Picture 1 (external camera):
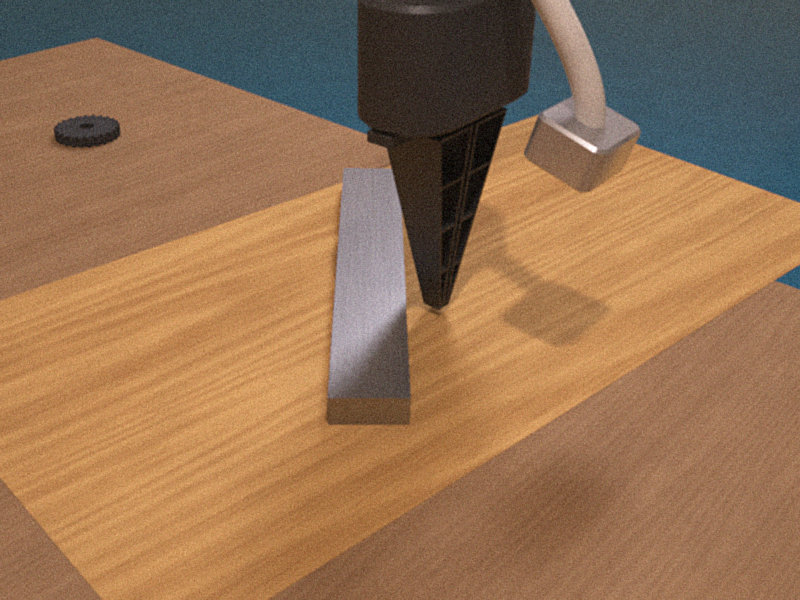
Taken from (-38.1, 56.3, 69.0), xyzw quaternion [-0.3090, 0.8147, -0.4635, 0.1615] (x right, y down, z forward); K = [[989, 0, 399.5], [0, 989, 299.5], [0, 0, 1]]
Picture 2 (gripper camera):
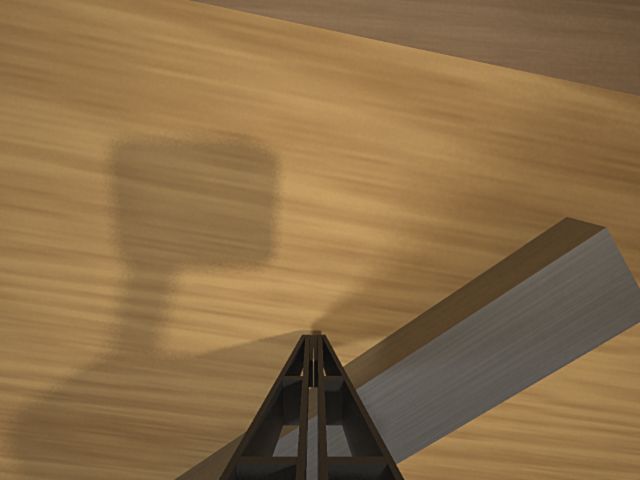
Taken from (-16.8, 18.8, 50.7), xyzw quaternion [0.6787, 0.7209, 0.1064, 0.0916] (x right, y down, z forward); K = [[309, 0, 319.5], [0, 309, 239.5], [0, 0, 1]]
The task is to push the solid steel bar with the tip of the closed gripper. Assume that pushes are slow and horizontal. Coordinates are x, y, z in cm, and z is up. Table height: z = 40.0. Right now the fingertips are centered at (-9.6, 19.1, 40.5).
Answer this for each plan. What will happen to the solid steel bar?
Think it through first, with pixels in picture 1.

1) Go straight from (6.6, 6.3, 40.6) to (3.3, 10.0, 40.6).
Center of mass: (370, 272)
Path: (374, 156) to (374, 185)
Looking along the push, its line passes 0.2 cm left of the center of mass.
That leaves almost no lever to turn it.
Answer: It slides along with almost no turn.
